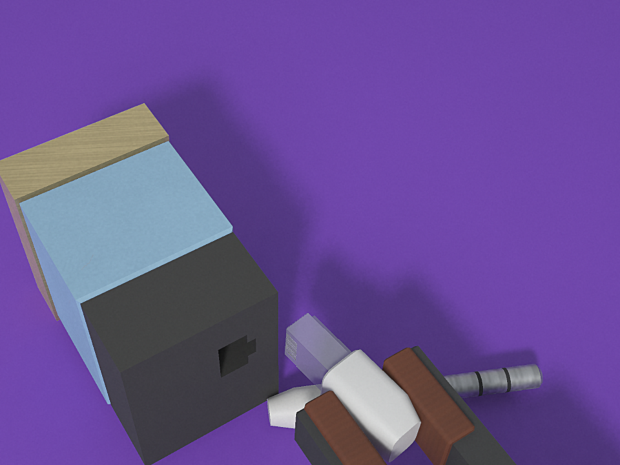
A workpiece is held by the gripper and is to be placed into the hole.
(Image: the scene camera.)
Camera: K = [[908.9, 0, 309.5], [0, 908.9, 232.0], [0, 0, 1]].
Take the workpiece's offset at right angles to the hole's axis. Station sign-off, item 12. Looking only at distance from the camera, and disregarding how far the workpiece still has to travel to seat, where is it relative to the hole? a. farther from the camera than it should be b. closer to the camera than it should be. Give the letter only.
a

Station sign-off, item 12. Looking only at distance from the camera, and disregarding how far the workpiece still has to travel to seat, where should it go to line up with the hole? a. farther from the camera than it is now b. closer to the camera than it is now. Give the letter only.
b

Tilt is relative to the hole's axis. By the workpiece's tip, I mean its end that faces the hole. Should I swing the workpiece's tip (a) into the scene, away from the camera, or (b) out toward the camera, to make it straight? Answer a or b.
a

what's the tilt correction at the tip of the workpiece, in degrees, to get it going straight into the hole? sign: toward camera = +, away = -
-5°

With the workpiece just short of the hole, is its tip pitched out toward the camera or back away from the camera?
Out toward the camera

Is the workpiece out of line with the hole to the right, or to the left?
right

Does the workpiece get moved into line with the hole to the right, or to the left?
left

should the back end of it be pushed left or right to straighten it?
left

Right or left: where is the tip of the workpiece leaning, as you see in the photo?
left
